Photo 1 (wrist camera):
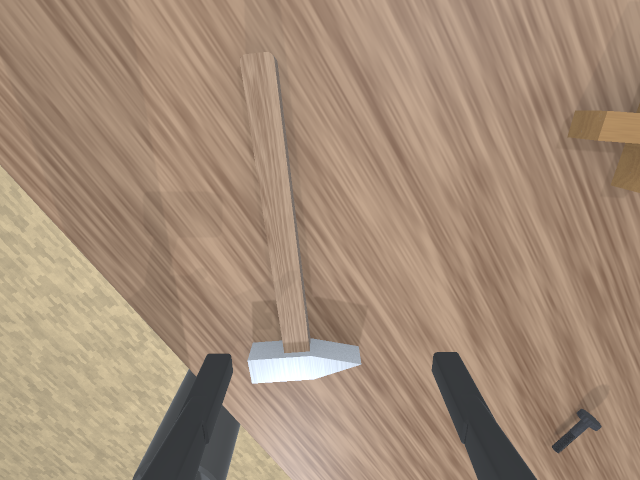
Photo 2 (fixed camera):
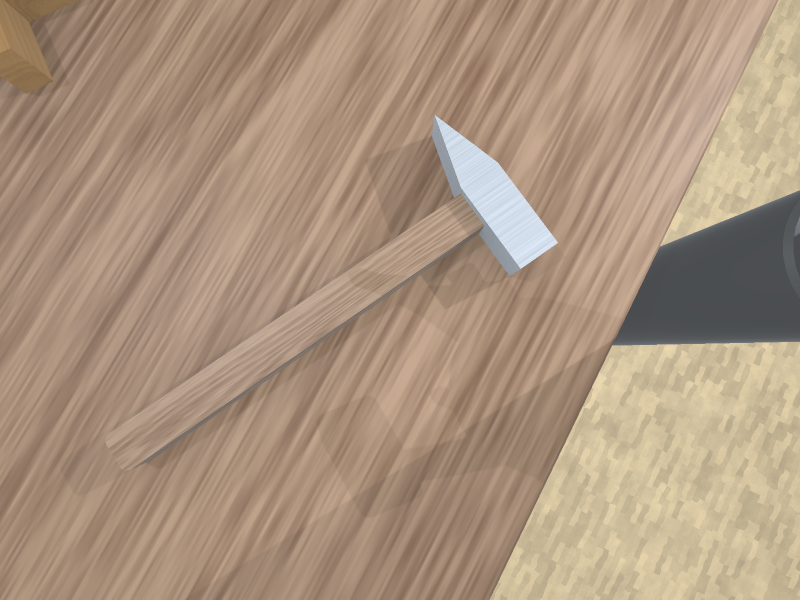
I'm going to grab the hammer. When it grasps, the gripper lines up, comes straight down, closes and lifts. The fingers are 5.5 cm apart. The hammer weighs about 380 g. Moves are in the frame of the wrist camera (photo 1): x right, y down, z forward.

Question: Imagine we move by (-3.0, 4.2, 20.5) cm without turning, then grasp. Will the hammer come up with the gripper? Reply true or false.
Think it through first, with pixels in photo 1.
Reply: Open fingertips: (256, 328) and (320, 328)
Their height above the table: 0.7 cm
Way in: clear.
The fingers overlap it by 1.1 cm from their tips.
Width at the pads: 2.1 cm
Once gripped, the pads press on it about 5° from head-on.
Weight: about 380 g
Center of mass: (293, 342), 1.1 cm horizontally from the middle of where it's gripped
The pads can hold that.
Answer: true
